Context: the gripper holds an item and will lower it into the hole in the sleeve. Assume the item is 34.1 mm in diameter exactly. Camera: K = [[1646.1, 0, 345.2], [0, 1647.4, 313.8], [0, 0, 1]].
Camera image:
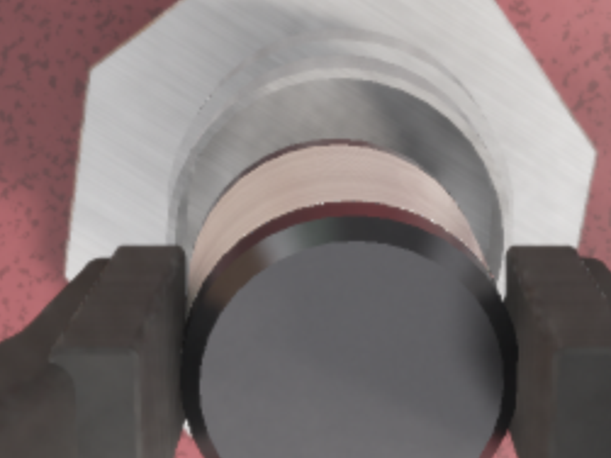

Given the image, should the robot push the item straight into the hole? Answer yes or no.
No. Tilt the item's rear end 3° left and 5° up in the image, pivoting on its leading end. Then guide it straight in.
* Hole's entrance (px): [339, 243]
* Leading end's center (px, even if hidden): [333, 274]
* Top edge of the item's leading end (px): [333, 151]
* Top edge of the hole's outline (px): [339, 78]
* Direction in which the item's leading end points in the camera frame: [-0.06, -0.33, 0.94]
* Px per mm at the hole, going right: 7.5
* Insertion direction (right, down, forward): [0.00, -0.25, 0.97]
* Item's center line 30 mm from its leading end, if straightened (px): [331, 340]
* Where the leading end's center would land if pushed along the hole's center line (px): [334, 236]
